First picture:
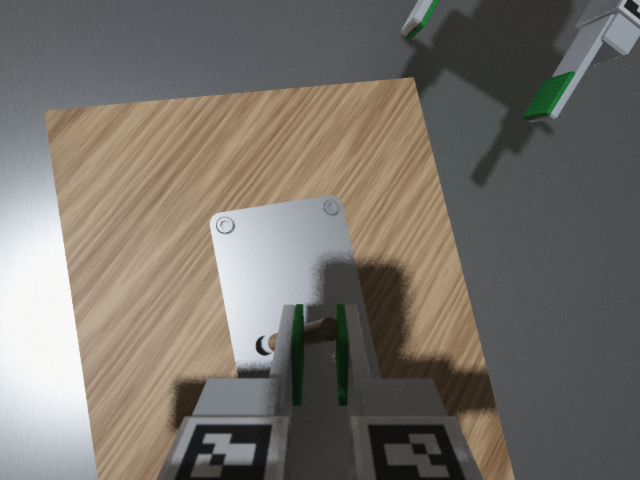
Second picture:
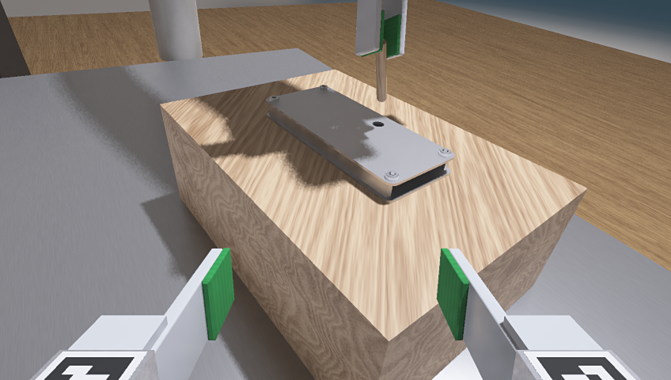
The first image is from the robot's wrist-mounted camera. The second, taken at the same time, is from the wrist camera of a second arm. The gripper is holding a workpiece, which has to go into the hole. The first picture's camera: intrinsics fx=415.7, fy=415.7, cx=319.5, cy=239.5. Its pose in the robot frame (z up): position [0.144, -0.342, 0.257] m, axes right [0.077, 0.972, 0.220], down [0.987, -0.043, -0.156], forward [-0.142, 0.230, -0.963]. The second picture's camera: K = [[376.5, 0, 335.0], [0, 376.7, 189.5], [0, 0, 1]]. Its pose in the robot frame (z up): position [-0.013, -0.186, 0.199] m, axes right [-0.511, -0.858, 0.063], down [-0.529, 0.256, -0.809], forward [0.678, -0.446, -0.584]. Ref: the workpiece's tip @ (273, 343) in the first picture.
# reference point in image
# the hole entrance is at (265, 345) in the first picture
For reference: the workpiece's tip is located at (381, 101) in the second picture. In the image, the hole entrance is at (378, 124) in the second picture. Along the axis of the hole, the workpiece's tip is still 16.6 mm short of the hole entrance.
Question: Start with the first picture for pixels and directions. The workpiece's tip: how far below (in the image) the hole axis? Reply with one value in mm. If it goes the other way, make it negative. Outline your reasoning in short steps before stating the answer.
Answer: Tip at (273, 343), hole at (265, 345)
Gap along the axis ≈ 16.6 mm
Pushed straight in, it lands at (268, 339)
Its miss has a component of 5.6 px up in the image
Scale that way ≈ 2.69 px/mm
Offset = 5.6 / 2.69 = 2.1 mm
Answer: -2.1
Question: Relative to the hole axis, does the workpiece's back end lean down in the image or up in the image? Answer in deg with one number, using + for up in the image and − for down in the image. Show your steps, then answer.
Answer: Tip at (273, 343)
30 mm back along its center line: (314, 333)
If it were straight, that would be at (286, 352)
The difference has a component of 18.6 px up in the image
At about 3.68 px/mm, that's 18.6 / 3.68 = 5.1 mm
Its back end leans asin(5.1 / 30) = 10° that way, so its tip points down in the image
Answer: 10
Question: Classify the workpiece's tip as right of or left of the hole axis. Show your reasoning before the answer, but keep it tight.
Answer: Tip at (273, 343), hole at (265, 345)
Gap along the axis ≈ 16.6 mm
Pushed straight in, it lands at (268, 339)
Its miss has a component of 3.3 px right
Scale that way ≈ 2.63 px/mm
Offset = 3.3 / 2.63 = 1.3 mm
Answer: Right
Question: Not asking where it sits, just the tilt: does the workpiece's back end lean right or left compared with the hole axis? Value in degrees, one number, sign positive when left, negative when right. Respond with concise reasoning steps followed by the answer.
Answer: Tip at (273, 343)
30 mm back along its center line: (314, 333)
If it were straight, that would be at (286, 352)
The difference has a component of 29.1 px right
At about 3.54 px/mm, that's 29.1 / 3.54 = 8.2 mm
Its back end leans asin(8.2 / 30) = 16° that way, so its tip points left
Answer: -16
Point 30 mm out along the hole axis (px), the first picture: (274, 354)
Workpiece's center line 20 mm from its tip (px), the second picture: (381, 72)
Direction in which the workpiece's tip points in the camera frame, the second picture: [0.11, 0.62, 0.78]
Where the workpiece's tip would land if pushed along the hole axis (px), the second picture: (378, 125)
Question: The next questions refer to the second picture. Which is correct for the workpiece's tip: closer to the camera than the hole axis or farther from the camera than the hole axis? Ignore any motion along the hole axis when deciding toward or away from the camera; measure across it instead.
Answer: Closer
